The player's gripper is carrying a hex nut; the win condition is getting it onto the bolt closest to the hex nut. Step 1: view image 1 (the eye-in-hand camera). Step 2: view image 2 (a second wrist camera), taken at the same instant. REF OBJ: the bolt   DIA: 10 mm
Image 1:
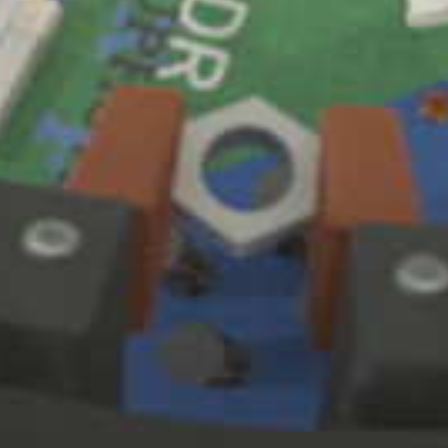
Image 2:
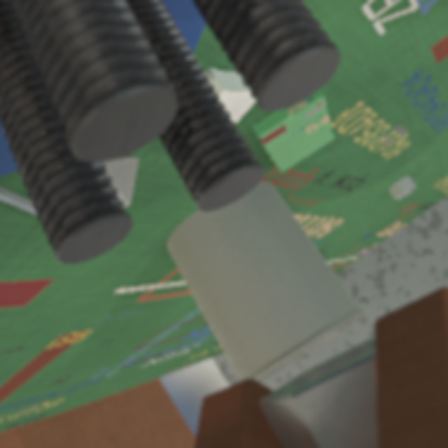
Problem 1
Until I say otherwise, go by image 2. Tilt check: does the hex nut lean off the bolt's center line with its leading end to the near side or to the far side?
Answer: Near side

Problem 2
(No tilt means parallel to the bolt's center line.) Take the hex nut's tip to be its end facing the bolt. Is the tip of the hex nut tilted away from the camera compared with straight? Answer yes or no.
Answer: no

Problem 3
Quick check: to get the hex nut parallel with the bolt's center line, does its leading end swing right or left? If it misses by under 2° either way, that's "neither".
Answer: Left

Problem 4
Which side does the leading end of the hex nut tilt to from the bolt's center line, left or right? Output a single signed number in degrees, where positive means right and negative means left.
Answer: 6

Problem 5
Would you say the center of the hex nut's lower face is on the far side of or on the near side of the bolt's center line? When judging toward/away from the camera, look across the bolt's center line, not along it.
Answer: Near side

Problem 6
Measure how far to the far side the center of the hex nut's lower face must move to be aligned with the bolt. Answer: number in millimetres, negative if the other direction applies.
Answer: 6

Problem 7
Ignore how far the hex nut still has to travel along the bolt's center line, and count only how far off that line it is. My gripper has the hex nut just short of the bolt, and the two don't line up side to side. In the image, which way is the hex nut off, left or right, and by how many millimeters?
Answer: Left, 1 mm

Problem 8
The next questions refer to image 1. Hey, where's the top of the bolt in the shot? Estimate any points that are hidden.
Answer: (284, 192)

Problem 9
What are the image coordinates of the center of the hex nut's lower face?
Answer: (245, 187)

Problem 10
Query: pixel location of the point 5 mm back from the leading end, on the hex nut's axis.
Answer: (246, 176)

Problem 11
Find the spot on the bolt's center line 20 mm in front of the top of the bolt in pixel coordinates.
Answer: (274, 155)

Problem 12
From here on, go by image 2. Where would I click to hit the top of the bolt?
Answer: (232, 190)

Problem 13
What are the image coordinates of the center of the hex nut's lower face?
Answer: (334, 363)

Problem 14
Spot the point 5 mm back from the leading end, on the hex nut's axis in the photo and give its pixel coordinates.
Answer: (356, 404)

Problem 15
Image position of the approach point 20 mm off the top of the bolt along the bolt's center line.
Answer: (320, 329)

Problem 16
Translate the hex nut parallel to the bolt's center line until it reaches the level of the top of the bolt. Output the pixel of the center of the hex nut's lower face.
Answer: (217, 179)

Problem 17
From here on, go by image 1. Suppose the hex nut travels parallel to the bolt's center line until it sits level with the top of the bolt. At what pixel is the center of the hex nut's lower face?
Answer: (261, 227)

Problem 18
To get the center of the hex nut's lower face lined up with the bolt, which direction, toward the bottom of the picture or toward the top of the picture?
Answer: Up

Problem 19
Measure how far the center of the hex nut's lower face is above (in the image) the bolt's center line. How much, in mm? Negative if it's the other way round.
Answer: -5

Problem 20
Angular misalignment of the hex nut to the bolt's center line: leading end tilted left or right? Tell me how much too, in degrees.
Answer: 8° left

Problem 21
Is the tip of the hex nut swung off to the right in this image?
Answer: No.
